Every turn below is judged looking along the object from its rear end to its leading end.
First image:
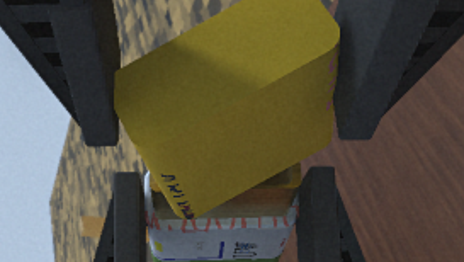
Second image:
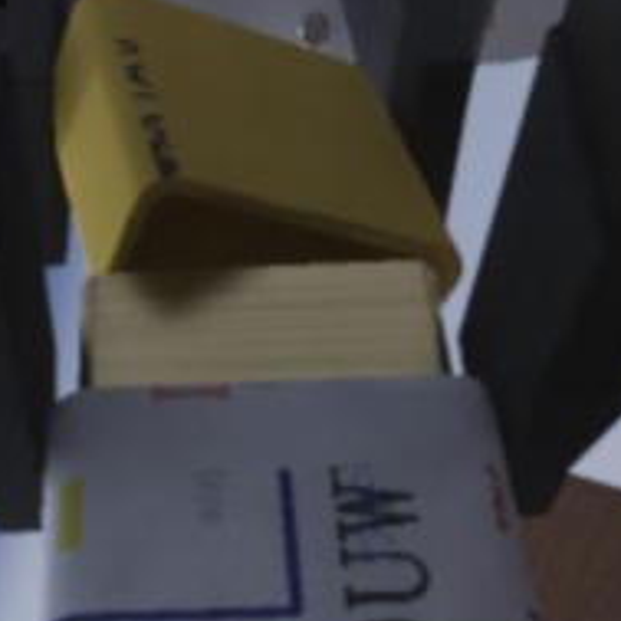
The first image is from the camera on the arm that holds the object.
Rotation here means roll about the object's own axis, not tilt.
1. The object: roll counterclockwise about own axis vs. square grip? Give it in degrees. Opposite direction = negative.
25
